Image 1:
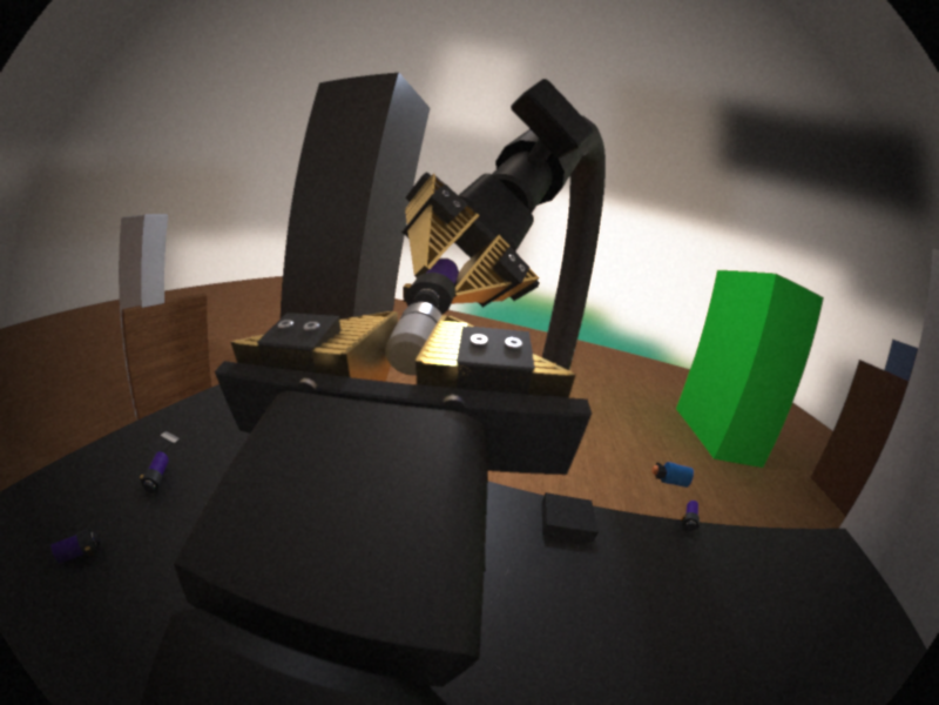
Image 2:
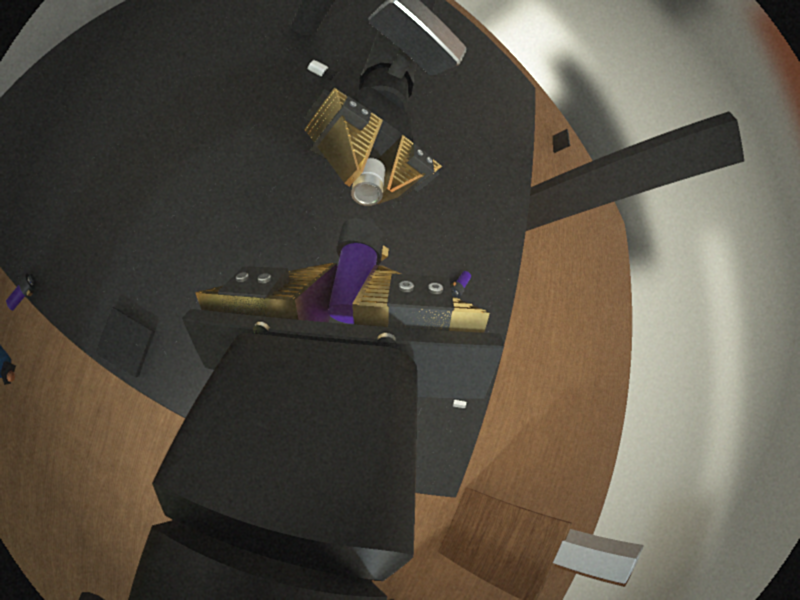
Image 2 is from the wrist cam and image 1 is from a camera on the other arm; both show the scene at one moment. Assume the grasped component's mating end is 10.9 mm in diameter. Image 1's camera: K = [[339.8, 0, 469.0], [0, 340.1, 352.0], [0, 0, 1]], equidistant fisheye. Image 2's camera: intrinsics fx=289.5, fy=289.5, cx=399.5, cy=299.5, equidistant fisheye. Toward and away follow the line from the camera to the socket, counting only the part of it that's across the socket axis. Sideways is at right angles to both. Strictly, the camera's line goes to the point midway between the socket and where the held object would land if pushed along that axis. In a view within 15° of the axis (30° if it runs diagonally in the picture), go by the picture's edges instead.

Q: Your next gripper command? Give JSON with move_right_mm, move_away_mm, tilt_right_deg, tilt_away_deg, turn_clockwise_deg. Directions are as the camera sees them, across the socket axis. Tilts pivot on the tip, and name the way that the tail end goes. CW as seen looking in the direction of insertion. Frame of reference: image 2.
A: {"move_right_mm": -1.2, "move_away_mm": -2.8, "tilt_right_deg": 3, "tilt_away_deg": 0, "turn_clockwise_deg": 0}
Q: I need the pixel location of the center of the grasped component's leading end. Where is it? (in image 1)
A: (424, 305)
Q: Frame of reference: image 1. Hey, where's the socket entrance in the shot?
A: (422, 322)
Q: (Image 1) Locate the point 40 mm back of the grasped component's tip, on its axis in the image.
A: (442, 275)
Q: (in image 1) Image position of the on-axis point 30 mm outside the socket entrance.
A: (434, 291)
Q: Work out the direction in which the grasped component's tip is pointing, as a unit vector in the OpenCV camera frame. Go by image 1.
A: [-0.11, 0.51, -0.85]
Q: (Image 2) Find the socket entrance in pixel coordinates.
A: (366, 194)
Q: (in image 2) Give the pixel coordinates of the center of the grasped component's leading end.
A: (364, 224)
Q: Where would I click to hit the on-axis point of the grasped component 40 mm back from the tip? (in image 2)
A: (351, 297)
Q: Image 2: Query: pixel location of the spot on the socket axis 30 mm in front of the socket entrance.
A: (360, 237)
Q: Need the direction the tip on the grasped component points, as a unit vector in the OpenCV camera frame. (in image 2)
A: [0.06, -0.86, 0.51]
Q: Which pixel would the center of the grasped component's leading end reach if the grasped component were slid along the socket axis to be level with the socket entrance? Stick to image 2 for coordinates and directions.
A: (368, 198)
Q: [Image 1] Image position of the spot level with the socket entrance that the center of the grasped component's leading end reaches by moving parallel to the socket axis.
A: (415, 326)
